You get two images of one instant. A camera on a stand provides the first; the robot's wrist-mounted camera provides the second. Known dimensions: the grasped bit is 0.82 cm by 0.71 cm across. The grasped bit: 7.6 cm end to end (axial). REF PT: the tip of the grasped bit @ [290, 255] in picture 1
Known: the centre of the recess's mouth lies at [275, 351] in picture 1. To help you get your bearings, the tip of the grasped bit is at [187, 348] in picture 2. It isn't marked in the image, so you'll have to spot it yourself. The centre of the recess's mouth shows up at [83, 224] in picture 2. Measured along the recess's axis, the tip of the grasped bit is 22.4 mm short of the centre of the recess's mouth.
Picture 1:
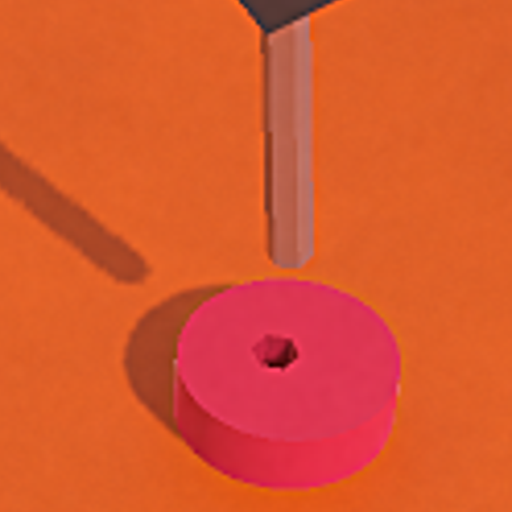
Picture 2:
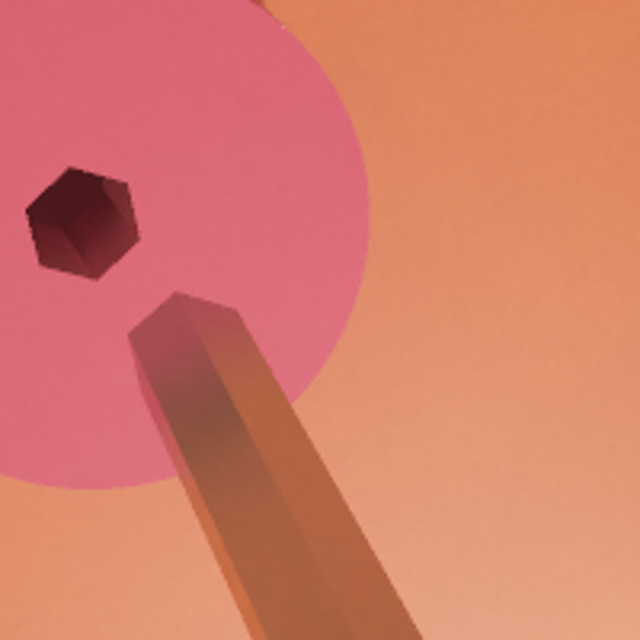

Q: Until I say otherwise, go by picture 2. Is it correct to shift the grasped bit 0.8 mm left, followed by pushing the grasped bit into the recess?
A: No. Swing the grasped bit's back end 5° right, pivoting on its tip. Then make that move, and slide it straight in.
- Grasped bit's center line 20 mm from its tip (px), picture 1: [288, 166]
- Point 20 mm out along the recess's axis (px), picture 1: [284, 267]
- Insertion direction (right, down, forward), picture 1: [-0.12, 0.83, 0.55]
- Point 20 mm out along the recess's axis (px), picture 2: [164, 340]
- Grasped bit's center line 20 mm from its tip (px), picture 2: [257, 487]
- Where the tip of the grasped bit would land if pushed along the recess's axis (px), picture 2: [94, 217]
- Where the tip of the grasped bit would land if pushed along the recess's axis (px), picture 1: [279, 349]
